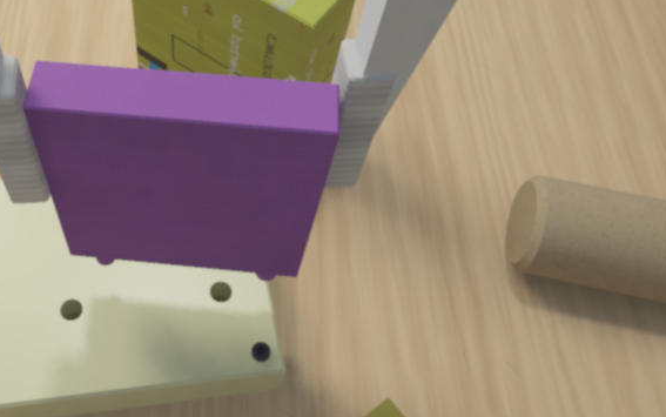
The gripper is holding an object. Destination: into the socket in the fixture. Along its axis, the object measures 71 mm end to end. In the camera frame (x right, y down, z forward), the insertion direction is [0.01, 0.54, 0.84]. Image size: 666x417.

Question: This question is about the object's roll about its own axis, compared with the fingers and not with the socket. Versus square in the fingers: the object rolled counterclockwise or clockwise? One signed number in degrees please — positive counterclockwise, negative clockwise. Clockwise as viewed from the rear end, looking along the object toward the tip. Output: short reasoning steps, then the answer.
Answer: Across its tip, its midline runs from [96, 256] to [275, 273]
Square in the fingers, that would run from [95, 269] to [275, 259]
So it's rolled about 9° clockwise
=> -9
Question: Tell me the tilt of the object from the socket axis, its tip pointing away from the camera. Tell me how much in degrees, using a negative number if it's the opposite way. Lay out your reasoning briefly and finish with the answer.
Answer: Tip at [185, 264]
50 mm back along its center line: [183, 159]
If it were straight, that would be at [183, 159]
The difference has a component of 0.0 px toward the camera
At about 4.38 px/mm, that's 0.0 / 4.38 = 0.0 mm
Its rear end leans asin(0.0 / 50) = 0° that way
=> 0
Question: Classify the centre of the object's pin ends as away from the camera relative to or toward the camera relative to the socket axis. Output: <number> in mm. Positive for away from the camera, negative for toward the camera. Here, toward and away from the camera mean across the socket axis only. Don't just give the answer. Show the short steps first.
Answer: Tip at [185, 264], socket at [146, 300]
Gap along the axis ≈ 16.5 mm
Pushed straight in, it lands at [185, 289]
Its miss has a component of 7.5 px away from the camera
Scale that way ≈ 3.53 px/mm
Offset = 7.5 / 3.53 = 2.1 mm
=> 2.1
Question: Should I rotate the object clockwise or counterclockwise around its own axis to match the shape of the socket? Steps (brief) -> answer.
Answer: Across its tip, its midline runs from [96, 256] to [275, 273]
Matched to the socket, that would run from [95, 275] to [274, 254]
So it's rolled about 13° clockwise
=> counterclockwise
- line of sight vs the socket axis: 21 degrees
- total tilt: 0 degrees
